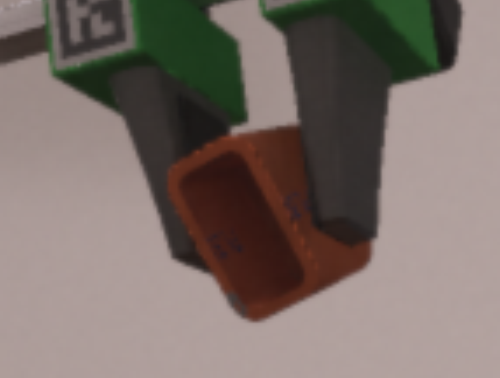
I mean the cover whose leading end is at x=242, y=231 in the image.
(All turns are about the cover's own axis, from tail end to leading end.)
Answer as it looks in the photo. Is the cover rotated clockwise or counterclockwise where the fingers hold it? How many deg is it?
Counterclockwise, 13 degrees
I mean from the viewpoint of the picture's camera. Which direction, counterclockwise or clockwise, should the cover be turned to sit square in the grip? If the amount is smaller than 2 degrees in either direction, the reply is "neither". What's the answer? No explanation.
Clockwise
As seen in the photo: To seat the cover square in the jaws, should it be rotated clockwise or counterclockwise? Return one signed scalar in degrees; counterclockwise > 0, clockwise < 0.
-13
